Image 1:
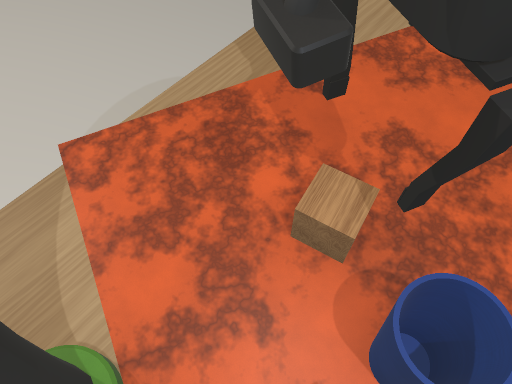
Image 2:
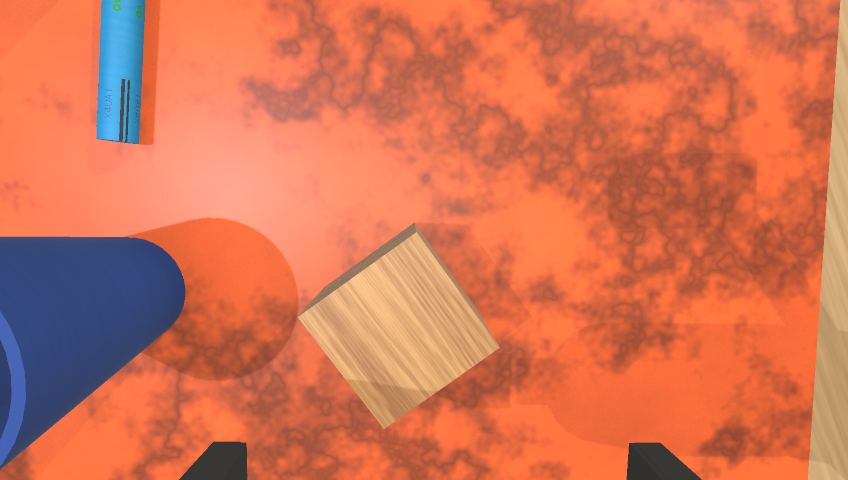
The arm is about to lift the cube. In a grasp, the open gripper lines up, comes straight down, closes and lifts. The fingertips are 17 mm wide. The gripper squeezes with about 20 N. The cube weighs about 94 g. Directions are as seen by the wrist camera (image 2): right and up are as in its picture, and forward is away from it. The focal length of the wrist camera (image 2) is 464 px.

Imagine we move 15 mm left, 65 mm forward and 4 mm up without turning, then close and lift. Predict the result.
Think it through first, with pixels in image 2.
Open fingertips: (270, 382) and (521, 384)
Their height above the table: 38 mm
Way in: clear.
The fingers overlap it by 16 mm from their tips.
They meet a corner or a slope.
That's too steep for friction to hold.
Answer: It slips out as the fingers close.

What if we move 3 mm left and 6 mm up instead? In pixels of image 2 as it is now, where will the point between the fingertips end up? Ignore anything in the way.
(429, 449)

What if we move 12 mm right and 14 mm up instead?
(481, 422)

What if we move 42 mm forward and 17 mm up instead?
(435, 367)
